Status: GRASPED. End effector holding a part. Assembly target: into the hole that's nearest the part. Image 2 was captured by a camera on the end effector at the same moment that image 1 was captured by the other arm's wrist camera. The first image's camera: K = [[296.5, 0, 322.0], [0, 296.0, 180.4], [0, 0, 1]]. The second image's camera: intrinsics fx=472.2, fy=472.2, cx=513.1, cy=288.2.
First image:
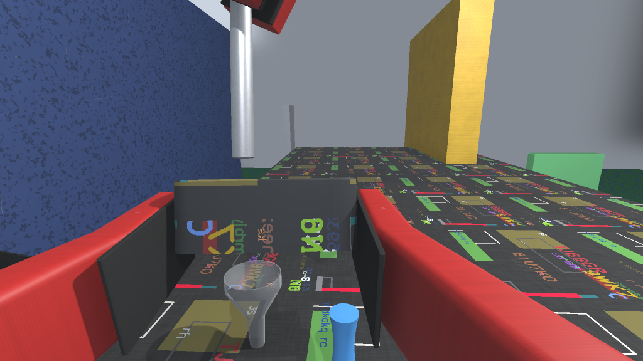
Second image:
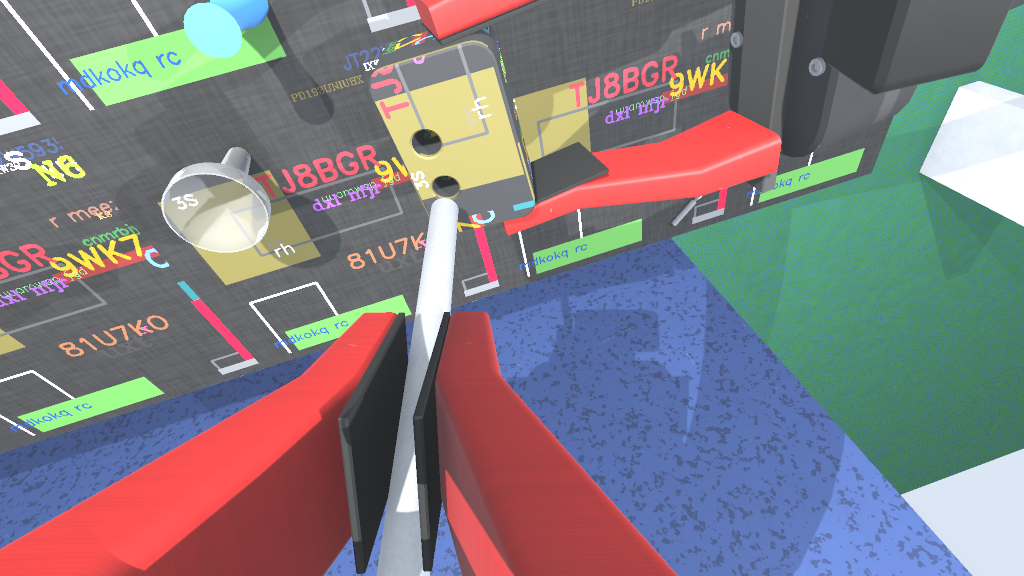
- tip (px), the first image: (243, 157)
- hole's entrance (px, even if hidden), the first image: (247, 179)
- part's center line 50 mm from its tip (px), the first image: (241, 10)
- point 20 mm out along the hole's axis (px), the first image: (247, 120)
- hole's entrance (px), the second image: (445, 188)
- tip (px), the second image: (444, 209)
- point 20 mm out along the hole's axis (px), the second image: (440, 233)
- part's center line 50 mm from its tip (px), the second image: (427, 359)
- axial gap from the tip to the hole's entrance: 7.6 mm
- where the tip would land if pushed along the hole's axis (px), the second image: (446, 193)
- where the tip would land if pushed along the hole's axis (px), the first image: (243, 179)
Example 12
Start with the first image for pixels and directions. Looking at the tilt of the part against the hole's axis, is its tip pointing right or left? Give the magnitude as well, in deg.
0 degrees
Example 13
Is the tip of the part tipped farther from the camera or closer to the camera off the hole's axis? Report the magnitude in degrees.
0 degrees
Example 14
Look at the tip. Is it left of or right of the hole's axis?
left
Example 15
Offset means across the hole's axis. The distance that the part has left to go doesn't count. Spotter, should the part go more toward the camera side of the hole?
Yes
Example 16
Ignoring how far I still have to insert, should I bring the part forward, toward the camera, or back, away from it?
I should bring it forward.
